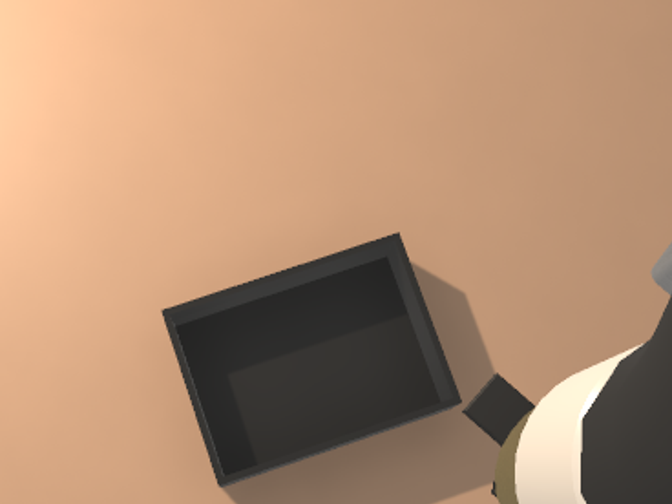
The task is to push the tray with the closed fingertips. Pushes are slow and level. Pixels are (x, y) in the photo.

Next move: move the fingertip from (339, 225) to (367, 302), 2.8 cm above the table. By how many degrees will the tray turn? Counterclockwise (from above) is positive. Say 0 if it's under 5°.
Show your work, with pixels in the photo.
In the photo, it goes mostly down.
The center of mass is at (308, 362).
The push's line passes right of the center of mass.
Pushing down, right of the center of mass, turns it clockwise.
Answer: -22
